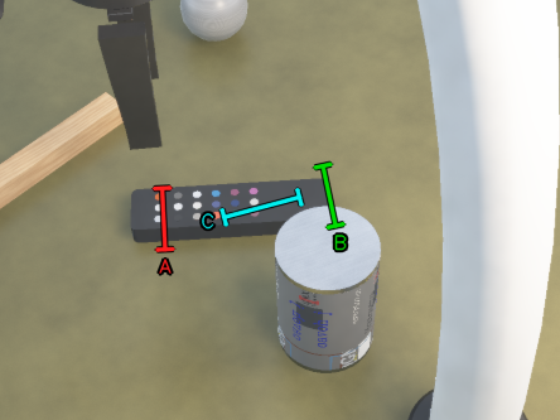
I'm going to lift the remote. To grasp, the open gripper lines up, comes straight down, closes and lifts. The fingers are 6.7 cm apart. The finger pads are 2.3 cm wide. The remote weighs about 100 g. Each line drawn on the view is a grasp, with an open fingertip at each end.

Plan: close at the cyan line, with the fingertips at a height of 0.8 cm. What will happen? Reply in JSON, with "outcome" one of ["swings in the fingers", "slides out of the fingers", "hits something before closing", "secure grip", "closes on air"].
{"outcome": "hits something before closing"}
